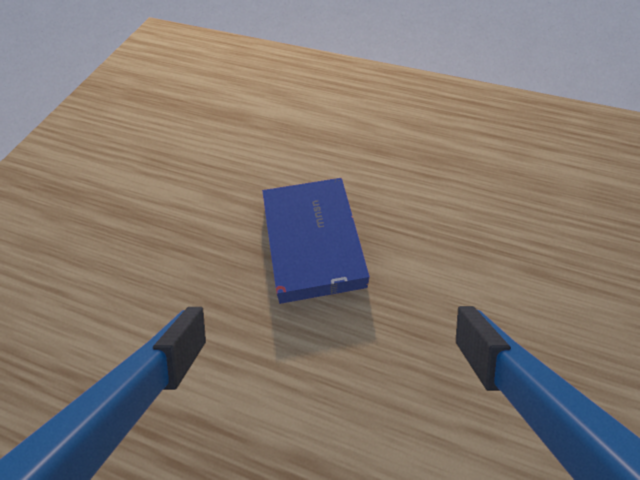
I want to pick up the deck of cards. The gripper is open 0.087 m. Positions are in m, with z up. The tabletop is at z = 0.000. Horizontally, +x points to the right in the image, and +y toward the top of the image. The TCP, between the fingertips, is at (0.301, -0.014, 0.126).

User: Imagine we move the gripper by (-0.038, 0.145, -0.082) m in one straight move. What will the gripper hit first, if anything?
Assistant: Nothing

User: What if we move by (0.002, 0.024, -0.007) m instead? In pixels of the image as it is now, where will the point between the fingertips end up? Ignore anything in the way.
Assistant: (333, 272)

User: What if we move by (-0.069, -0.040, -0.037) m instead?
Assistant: (148, 461)

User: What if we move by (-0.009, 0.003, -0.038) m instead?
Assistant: (309, 347)

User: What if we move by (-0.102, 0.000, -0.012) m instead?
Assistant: (60, 337)

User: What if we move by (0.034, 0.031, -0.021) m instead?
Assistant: (406, 272)

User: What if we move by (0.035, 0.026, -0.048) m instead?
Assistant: (401, 305)

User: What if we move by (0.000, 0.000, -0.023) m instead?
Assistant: (329, 344)
